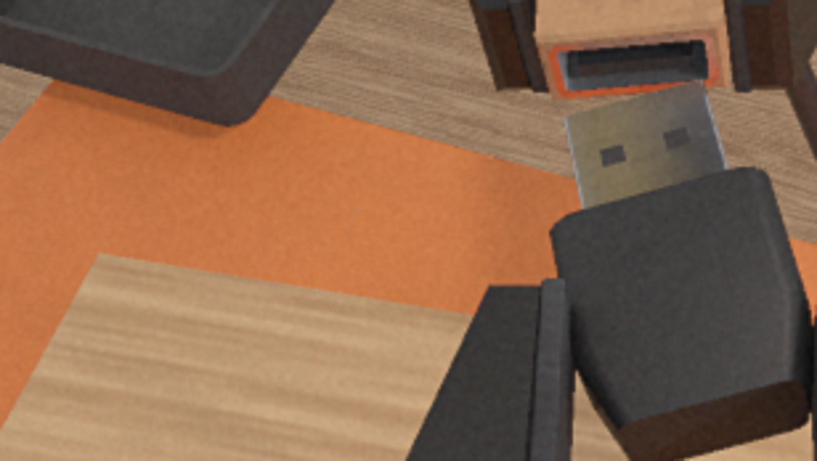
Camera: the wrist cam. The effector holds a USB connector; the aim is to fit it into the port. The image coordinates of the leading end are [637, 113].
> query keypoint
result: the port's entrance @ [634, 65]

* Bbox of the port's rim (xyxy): [556, 38, 710, 91]
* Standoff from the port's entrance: 3.0 mm
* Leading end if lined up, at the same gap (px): [633, 92]
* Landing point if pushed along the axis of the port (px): [637, 86]

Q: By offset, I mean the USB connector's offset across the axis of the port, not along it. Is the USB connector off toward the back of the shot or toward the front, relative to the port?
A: Toward the back

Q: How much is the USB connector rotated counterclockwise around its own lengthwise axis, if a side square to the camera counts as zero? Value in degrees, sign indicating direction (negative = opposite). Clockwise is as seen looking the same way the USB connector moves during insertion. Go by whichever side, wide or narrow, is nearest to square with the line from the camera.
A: 1.7

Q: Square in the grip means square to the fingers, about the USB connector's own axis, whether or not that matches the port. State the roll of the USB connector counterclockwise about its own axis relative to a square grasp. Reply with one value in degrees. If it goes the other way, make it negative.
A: 9.6

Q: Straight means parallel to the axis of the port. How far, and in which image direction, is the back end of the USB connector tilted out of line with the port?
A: 11.3° to the right

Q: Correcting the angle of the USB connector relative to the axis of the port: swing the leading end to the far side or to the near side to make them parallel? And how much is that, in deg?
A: Near side, 0.7 deg

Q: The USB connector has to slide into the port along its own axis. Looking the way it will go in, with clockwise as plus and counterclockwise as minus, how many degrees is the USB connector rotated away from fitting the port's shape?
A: -3.3°

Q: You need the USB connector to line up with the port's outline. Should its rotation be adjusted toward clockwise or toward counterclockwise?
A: It should be adjusted toward clockwise.
